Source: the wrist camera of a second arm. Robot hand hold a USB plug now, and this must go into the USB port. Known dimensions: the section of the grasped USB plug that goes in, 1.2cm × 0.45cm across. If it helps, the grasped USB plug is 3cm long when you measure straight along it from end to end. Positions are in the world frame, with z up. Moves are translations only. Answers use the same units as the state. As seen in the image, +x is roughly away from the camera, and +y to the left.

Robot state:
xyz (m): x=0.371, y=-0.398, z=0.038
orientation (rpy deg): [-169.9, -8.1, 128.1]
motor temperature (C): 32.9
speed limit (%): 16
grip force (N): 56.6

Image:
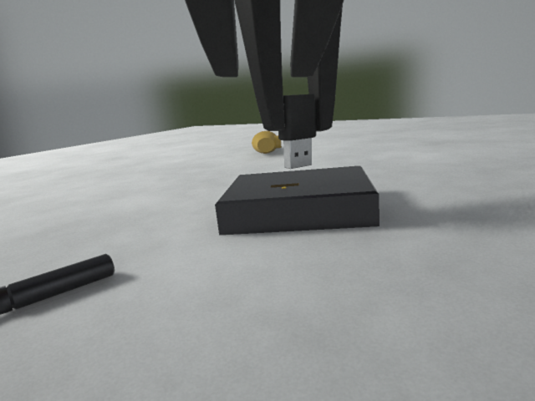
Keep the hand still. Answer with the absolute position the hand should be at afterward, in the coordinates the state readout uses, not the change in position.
x=0.371, y=-0.398, z=0.038
